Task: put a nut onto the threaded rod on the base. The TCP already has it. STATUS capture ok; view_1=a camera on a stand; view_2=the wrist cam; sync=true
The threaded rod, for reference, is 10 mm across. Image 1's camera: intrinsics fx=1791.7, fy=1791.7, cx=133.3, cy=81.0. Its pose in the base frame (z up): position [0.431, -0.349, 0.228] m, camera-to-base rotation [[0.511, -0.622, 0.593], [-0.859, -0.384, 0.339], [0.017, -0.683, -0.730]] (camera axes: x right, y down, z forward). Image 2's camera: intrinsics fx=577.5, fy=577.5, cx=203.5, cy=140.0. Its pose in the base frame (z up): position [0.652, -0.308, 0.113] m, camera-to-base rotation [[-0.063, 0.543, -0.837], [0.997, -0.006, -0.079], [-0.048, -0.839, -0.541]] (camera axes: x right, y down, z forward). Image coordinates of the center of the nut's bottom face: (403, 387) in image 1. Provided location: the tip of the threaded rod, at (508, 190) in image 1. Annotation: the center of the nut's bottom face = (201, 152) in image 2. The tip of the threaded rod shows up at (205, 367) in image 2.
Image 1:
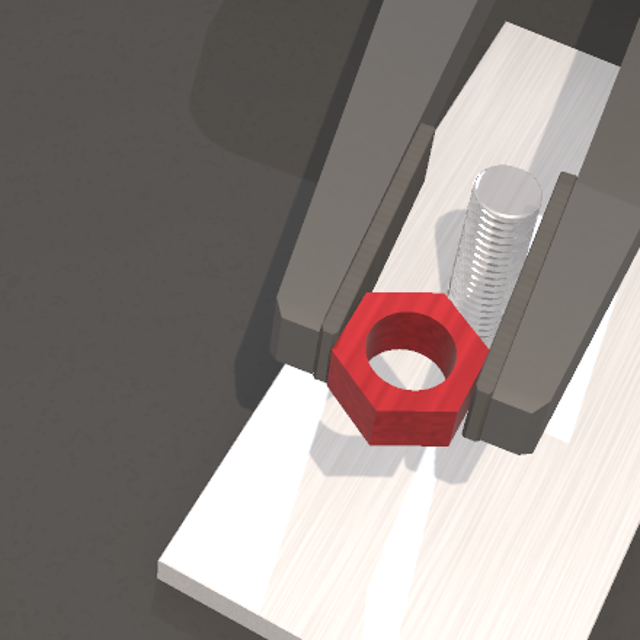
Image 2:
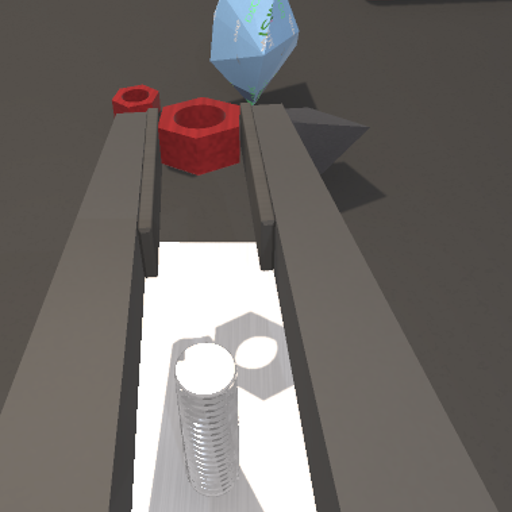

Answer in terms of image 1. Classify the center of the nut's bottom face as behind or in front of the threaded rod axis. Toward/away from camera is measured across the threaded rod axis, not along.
in front
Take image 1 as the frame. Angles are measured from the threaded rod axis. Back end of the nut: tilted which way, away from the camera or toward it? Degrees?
Toward the camera, 4°
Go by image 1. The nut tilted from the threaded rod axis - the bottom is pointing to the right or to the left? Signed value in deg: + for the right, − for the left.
0
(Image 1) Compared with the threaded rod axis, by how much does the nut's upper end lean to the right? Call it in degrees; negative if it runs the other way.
0
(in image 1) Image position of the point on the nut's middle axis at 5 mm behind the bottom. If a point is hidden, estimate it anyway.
(407, 365)
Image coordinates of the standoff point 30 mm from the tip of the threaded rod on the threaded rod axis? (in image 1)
(548, 39)
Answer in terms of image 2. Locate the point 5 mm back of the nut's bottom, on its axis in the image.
(200, 131)
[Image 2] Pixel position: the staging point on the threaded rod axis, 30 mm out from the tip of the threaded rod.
(194, 218)
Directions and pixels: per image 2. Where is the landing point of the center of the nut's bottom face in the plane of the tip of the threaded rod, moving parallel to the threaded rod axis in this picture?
(204, 191)
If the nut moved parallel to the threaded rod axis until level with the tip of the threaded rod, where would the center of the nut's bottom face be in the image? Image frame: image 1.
(392, 432)
